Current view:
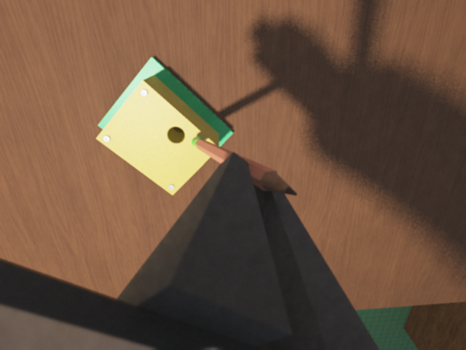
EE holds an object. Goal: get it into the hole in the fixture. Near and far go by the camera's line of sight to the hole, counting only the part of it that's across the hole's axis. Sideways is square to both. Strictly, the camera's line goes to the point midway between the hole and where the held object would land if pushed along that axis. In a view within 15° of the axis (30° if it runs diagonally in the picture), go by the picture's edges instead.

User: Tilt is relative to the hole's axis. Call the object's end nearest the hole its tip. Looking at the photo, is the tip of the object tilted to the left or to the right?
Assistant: To the left.

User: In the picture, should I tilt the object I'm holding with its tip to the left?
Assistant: No

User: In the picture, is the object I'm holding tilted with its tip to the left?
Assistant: Yes

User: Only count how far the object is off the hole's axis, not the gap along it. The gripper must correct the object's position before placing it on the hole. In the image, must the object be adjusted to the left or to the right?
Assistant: To the left

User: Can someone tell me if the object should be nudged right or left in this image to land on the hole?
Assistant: It should be nudged left.

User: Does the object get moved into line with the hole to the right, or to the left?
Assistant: left

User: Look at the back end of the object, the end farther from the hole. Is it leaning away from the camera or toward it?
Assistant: Toward it

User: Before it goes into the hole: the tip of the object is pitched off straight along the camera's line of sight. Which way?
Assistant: Away from the lens

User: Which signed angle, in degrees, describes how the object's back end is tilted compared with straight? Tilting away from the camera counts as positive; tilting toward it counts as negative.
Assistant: -16.6°
